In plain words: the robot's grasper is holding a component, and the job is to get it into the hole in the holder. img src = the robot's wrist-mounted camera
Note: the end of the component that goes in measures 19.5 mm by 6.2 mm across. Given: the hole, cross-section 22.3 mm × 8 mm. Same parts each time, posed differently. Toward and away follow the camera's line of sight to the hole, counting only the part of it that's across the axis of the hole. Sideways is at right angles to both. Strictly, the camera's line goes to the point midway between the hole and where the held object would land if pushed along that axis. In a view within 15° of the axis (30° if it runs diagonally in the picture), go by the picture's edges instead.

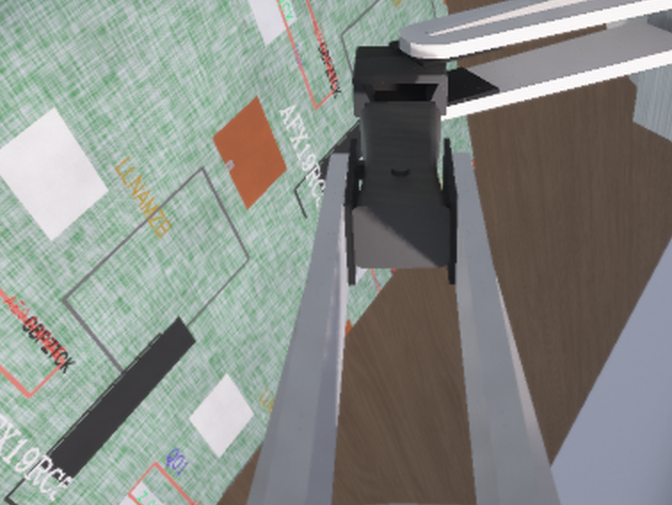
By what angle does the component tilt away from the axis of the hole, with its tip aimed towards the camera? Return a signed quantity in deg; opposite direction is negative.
0

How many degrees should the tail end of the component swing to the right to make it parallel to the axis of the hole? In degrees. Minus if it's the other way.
0

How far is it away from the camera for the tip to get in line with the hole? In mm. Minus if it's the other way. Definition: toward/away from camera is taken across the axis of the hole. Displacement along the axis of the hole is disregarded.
0.0
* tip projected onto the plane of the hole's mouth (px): (400, 96)

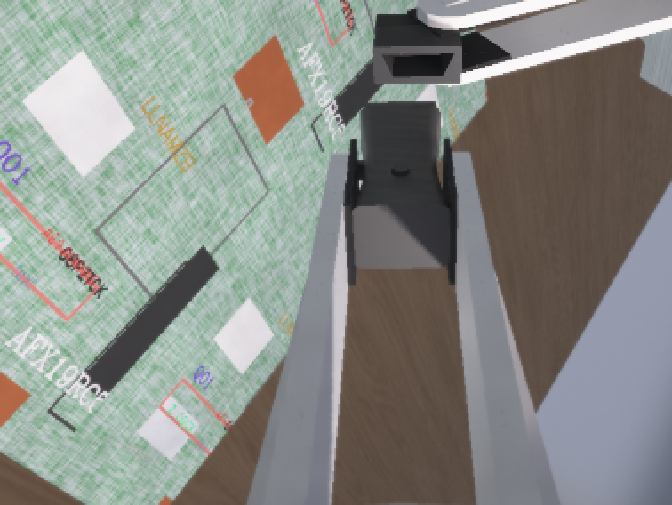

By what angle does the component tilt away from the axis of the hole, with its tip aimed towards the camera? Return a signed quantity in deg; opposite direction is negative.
-6

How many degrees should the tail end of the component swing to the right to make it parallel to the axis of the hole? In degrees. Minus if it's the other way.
-1

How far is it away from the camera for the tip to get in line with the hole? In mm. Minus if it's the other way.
0.8
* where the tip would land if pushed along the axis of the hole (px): (401, 63)

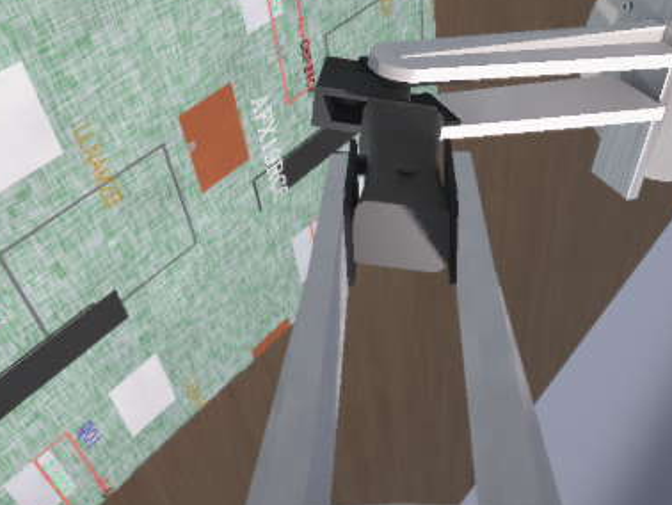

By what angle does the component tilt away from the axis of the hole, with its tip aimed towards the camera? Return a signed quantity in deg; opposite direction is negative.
0

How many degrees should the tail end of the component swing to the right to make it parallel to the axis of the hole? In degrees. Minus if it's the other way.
-3

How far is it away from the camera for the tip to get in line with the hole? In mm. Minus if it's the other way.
5.5
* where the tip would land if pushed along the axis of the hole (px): (401, 102)

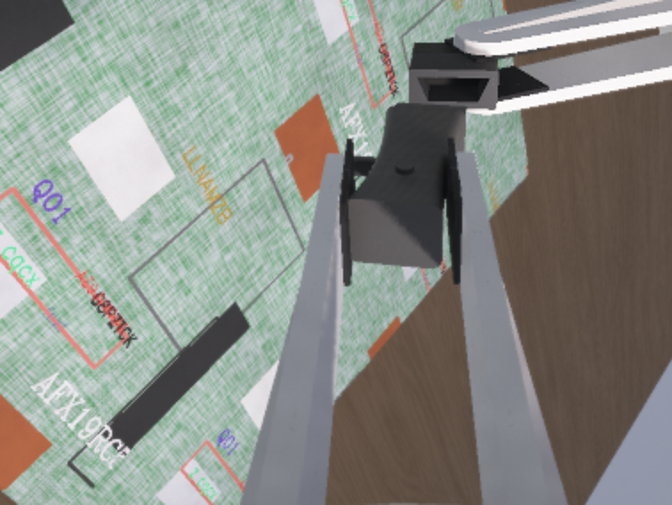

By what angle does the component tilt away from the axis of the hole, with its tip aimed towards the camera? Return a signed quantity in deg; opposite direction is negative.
0

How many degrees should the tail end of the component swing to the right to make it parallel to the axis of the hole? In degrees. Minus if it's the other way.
5

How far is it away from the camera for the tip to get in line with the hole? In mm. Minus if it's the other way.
2.8
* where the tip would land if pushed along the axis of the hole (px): (435, 80)

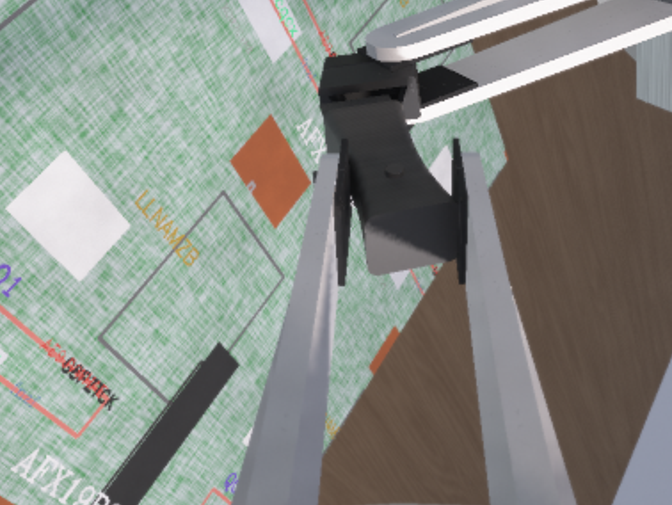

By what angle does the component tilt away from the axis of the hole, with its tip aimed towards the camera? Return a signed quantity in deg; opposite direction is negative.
1

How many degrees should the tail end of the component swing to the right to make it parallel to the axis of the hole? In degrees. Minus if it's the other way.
-15

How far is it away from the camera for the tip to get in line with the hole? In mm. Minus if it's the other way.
-0.7
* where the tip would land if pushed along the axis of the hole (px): (354, 104)

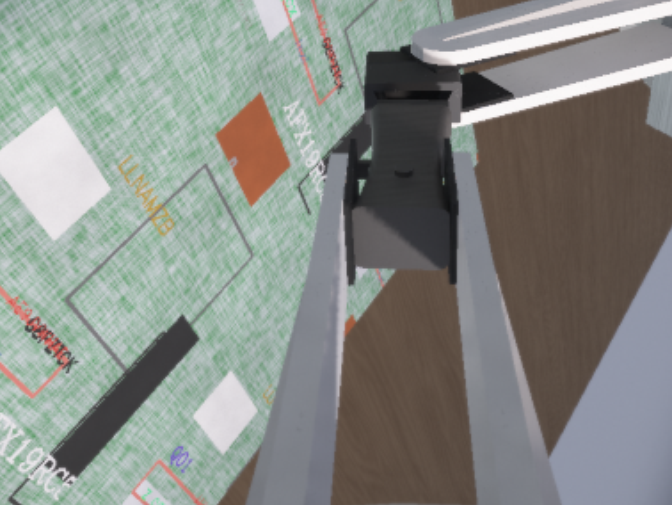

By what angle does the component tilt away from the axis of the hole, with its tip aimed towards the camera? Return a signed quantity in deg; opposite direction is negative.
0

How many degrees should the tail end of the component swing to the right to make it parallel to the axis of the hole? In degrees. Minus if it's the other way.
4

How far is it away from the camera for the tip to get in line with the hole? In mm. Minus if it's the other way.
0.1
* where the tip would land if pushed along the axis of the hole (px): (413, 103)

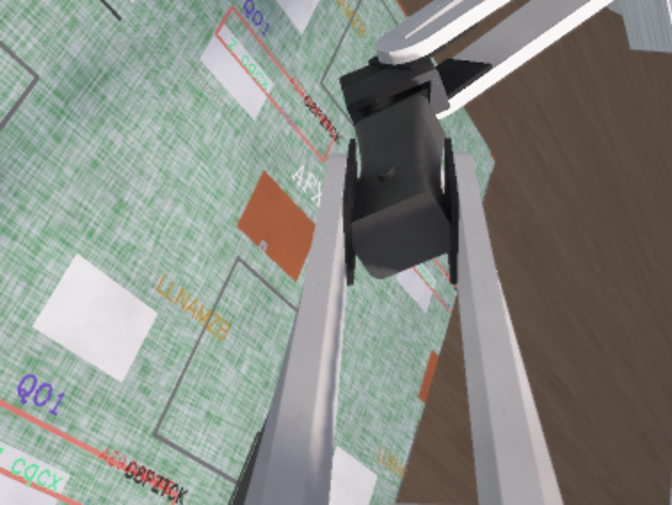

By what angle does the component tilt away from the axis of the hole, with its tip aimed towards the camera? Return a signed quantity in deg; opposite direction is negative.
0

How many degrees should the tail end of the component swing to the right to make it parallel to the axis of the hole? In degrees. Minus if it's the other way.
10

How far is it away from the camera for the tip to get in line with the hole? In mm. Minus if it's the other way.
-0.5
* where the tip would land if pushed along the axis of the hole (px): (399, 108)

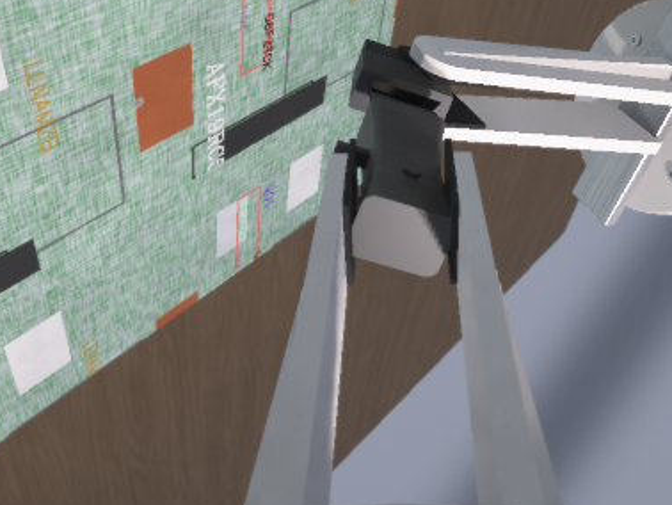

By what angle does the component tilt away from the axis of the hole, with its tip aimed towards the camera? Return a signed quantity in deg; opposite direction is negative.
1

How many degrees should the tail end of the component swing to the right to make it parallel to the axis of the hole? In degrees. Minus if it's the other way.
0

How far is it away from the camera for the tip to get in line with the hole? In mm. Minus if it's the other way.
-0.2
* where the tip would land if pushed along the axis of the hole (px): (400, 102)
